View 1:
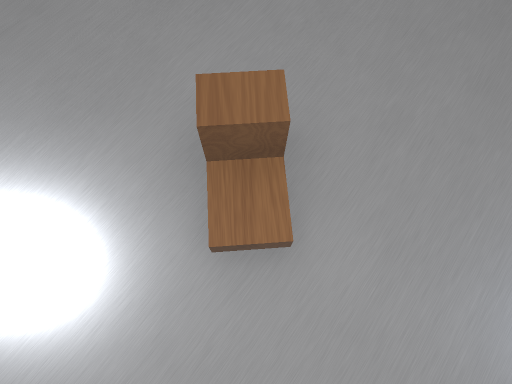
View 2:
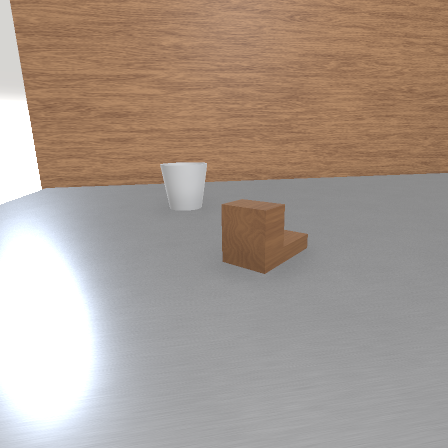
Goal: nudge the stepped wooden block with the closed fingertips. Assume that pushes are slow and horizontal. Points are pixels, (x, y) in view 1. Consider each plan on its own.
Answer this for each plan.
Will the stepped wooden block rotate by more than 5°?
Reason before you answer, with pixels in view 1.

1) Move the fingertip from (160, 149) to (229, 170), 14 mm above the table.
Center of mass: (244, 150)
Looking along the push, its line passes 12 mm right of the center of mass.
Pushing on the right turns it counterclockwise.
Answer: Yes

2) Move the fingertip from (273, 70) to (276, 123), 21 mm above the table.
Center of mass: (244, 150)
Looking along the push, its line passes 20 mm left of the center of mass.
Pushing on the left turns it clockwise.
Answer: Yes

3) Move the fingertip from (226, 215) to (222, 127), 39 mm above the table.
Center of mass: (244, 150)
Looking along the push, its line passes 12 mm left of the center of mass.
Pushing on the left turns it clockwise.
Answer: Yes

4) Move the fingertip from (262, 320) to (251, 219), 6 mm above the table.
Center of mass: (244, 150)
Looking along the push, its line passes 1 mm left of the center of mass.
That leaves almost no lever to turn it.
Answer: No

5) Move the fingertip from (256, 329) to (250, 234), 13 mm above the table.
Center of mass: (244, 150)
The line of the push goes through the center of mass.
That leaves almost no lever to turn it.
Answer: No

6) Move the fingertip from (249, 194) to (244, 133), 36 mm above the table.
Center of mass: (244, 150)
Looking along the push, its line passes 1 mm right of the center of mass.
That leaves almost no lever to turn it.
Answer: No

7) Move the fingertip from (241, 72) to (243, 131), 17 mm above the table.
Center of mass: (244, 150)
The line of the push goes through the center of mass.
That leaves almost no lever to turn it.
Answer: No
